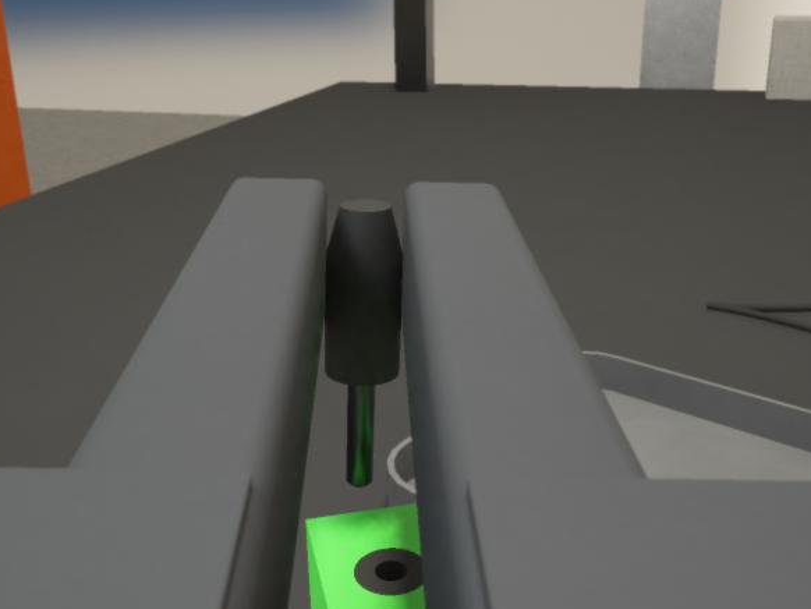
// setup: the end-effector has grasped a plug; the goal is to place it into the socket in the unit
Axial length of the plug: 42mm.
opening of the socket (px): (391, 571)
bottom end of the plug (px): (359, 482)
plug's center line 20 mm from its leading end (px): (362, 357)
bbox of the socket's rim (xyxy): [374, 560, 407, 581]
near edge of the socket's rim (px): (391, 581)
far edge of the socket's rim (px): (390, 560)
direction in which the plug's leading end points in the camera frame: [-0.03, 0.95, 0.31]
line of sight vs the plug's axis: 59 deg
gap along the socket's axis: 2.1 mm
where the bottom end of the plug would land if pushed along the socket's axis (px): (360, 494)

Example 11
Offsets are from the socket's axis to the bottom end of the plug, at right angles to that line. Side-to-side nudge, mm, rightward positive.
4.0 mm

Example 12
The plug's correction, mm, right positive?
4.0 mm

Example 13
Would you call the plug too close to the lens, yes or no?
No

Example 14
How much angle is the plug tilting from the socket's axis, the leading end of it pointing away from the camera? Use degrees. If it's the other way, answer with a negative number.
-1

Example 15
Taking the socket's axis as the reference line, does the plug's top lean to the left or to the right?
right
